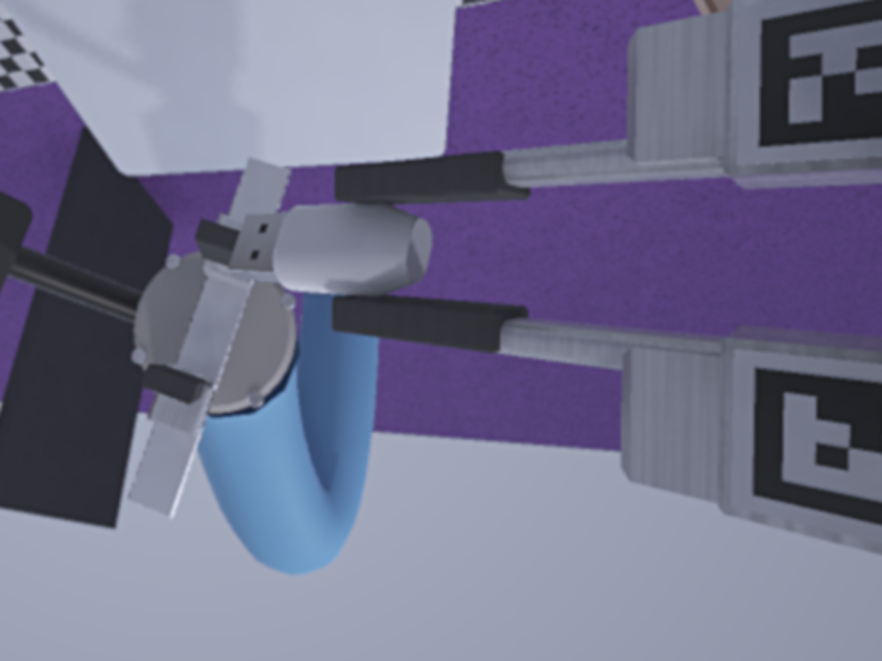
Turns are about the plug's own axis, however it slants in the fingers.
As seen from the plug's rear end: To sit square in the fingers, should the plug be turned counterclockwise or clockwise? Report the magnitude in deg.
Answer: Counterclockwise, 25°
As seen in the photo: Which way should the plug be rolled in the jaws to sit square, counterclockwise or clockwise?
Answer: Counterclockwise
